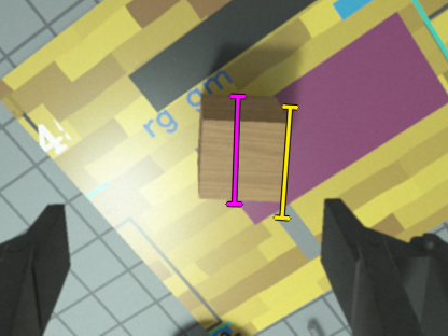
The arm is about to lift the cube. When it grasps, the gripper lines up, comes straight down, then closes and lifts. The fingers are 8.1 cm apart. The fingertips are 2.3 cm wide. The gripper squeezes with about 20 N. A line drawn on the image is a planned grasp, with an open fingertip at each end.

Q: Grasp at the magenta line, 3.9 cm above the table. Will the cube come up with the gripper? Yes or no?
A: Yes
